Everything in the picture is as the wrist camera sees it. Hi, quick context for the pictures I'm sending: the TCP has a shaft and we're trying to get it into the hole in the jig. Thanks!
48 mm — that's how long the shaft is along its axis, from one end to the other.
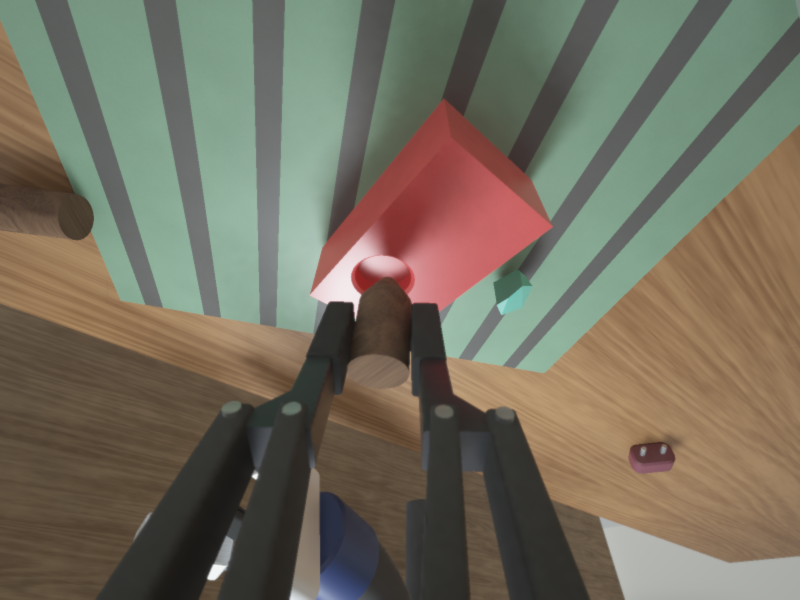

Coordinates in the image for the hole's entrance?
(382, 280)
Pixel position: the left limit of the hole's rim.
(354, 278)
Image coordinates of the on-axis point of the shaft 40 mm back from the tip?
(379, 355)
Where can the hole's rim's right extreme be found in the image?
(411, 282)
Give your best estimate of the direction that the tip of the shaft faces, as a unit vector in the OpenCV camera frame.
[0.05, -0.73, 0.69]
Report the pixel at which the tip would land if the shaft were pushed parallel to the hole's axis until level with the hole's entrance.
(388, 272)
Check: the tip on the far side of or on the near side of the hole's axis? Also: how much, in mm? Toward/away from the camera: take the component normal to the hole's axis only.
near side, 5 mm
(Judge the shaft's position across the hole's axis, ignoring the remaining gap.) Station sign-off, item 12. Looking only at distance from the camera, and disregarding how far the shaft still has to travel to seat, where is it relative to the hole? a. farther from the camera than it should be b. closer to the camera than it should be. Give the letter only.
b
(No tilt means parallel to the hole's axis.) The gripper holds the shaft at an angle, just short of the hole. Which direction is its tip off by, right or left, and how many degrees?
Right, 2 degrees
